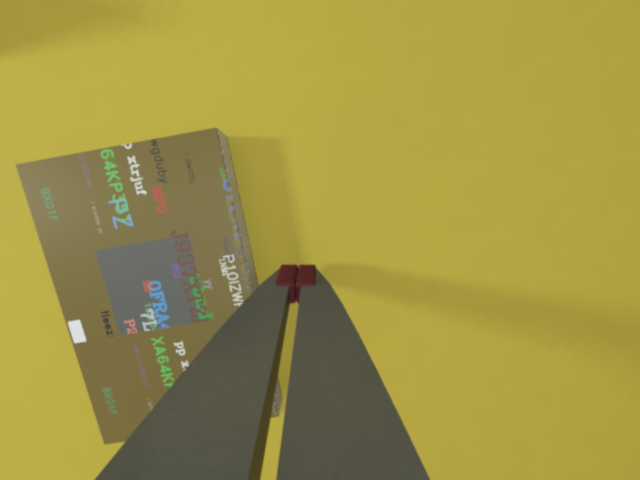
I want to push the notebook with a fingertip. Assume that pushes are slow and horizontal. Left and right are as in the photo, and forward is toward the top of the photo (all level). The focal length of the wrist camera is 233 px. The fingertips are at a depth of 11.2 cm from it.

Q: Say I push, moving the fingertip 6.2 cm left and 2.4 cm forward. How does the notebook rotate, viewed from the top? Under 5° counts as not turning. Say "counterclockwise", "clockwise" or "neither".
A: counterclockwise

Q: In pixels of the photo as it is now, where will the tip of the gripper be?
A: [165, 224]

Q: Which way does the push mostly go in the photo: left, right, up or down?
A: left

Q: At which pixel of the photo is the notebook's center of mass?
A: [164, 294]

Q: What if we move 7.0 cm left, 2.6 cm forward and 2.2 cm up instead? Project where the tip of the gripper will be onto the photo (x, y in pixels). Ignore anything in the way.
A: [105, 221]

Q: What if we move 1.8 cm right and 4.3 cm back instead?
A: [335, 356]
